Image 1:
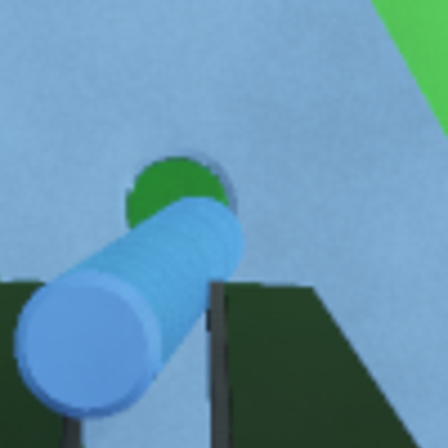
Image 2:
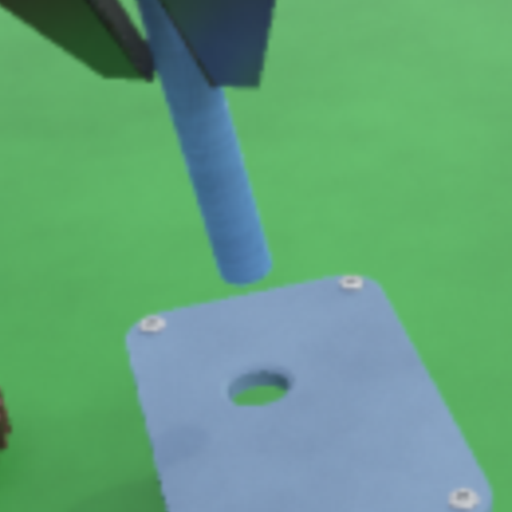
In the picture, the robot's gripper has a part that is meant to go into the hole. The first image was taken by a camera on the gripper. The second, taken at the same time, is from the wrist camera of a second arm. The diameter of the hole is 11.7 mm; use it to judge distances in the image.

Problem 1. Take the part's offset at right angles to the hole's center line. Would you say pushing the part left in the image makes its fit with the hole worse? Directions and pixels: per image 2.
No
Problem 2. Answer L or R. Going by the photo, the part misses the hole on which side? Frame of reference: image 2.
R
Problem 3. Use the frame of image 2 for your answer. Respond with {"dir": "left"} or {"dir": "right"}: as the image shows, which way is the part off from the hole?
{"dir": "right"}
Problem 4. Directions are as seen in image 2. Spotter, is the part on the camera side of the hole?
Yes
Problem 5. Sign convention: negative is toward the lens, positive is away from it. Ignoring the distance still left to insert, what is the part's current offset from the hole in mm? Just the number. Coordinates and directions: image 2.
-5.7
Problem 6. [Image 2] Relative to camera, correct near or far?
Far
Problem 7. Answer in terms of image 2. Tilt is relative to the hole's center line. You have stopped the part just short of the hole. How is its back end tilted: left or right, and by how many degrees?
Left, 6°
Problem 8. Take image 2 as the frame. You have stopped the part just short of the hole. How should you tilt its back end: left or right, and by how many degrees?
Right, 6°
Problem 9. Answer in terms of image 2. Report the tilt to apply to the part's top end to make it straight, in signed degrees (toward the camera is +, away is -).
-5°
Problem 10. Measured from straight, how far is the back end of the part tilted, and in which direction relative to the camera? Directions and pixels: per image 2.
5°, toward the camera
